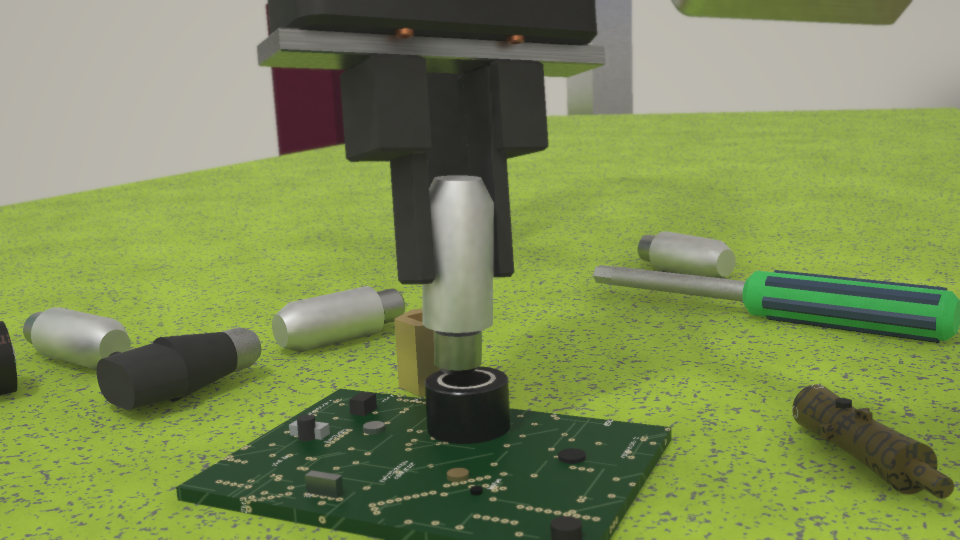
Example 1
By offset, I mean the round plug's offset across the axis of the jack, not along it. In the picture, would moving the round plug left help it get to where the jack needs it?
No
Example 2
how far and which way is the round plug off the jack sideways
2.3 mm left
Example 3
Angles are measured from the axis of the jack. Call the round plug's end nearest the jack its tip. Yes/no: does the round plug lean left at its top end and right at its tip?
no
